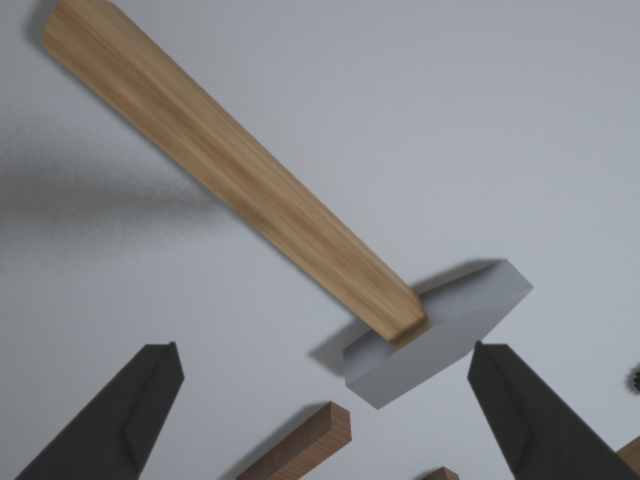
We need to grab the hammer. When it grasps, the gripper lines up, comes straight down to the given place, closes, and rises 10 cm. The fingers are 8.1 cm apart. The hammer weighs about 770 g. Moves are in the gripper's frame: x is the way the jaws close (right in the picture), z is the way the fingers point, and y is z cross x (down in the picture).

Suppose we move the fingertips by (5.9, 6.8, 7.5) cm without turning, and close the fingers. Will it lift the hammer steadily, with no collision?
No.

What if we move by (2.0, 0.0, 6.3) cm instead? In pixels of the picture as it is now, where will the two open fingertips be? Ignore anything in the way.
(279, 252) and (461, 251)

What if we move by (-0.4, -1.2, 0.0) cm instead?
(158, 326) and (464, 325)
